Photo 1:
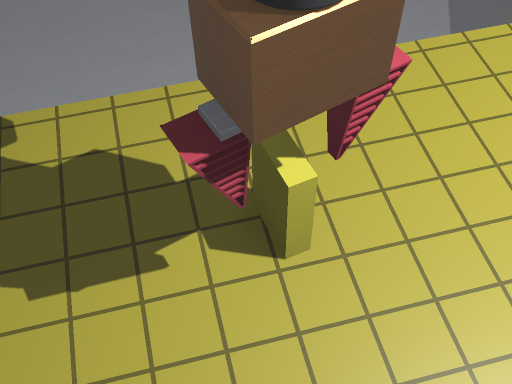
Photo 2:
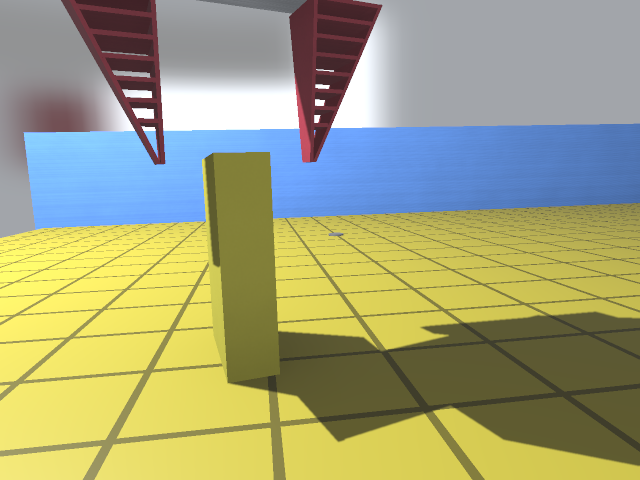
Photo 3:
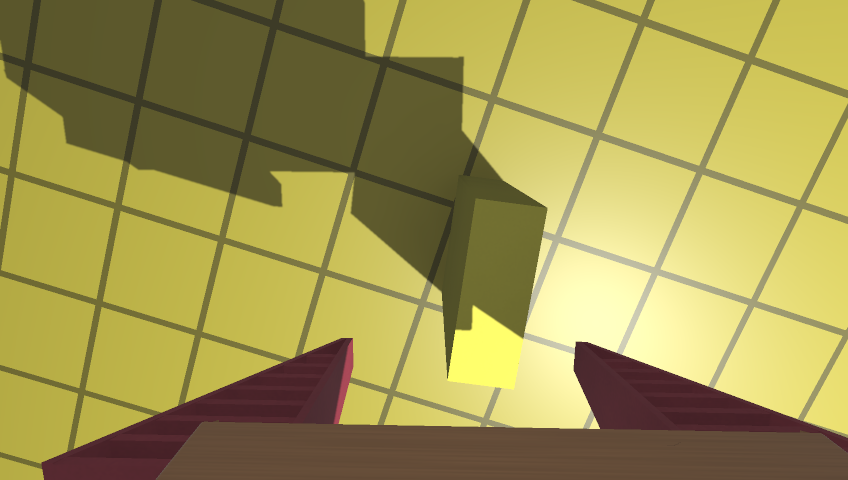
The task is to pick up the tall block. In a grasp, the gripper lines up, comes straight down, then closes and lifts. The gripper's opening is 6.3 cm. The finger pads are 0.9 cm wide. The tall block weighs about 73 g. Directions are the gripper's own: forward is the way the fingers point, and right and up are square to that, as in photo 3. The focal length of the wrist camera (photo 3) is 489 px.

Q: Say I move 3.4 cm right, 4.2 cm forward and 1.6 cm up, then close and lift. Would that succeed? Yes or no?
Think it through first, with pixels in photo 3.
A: Open fingertips: (464, 261) and (639, 263)
Their height above the table: 3.6 cm
Way in: a finger hits the tall block at (474, 316).
Answer: No

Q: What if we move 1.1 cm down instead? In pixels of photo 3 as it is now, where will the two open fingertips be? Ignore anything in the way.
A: (353, 388) and (571, 392)

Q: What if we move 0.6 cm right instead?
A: (374, 352) and (596, 356)

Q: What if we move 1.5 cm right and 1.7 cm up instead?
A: (405, 295) and (632, 299)

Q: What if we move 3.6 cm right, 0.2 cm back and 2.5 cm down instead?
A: (478, 436) and (695, 440)
